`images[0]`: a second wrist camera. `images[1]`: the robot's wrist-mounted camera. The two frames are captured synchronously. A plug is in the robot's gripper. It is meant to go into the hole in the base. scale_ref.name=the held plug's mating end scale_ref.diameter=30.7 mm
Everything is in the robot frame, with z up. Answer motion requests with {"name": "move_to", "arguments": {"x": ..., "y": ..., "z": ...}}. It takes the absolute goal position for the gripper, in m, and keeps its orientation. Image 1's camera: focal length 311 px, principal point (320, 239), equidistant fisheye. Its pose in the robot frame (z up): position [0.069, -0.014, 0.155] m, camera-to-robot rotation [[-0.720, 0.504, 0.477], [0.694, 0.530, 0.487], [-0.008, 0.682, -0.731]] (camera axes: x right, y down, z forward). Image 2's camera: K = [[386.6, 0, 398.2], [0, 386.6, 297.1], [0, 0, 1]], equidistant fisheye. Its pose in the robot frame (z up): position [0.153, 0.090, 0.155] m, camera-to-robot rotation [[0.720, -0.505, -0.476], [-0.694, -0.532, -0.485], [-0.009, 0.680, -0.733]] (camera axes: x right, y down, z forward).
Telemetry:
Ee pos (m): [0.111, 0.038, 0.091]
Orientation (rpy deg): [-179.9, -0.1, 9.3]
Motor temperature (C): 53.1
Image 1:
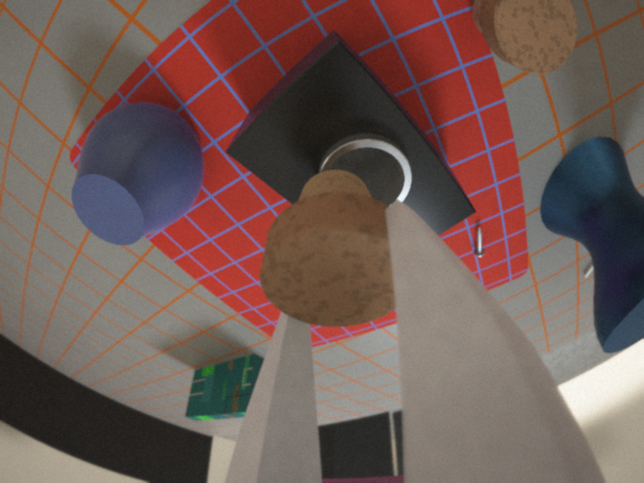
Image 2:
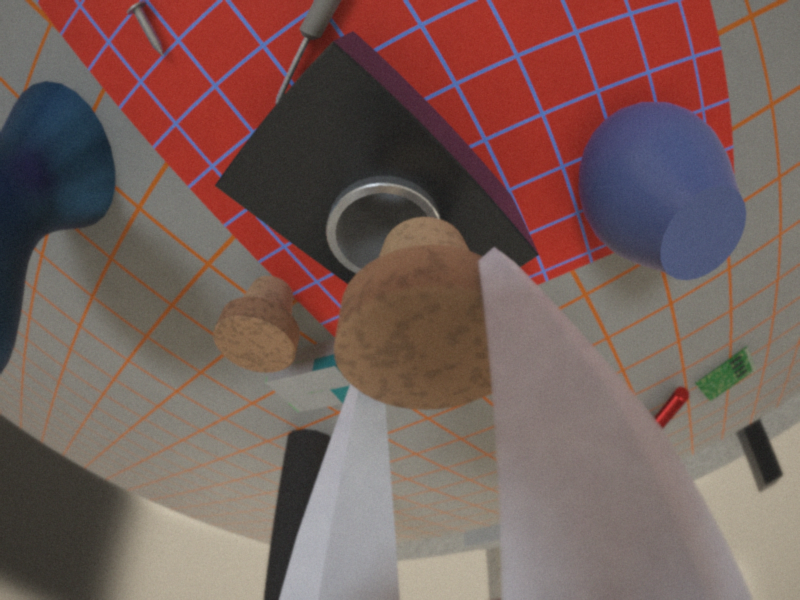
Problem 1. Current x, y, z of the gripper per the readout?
[0.111, 0.038, 0.091]
